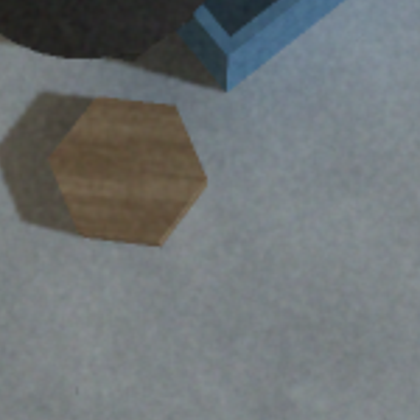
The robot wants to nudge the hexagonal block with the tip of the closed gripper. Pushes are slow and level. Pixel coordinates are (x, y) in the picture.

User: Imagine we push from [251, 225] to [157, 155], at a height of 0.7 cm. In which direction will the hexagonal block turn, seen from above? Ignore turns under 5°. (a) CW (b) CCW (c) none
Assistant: b

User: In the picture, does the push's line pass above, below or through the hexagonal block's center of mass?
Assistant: Above it

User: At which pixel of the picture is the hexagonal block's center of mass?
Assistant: [129, 172]

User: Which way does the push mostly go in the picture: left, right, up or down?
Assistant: left
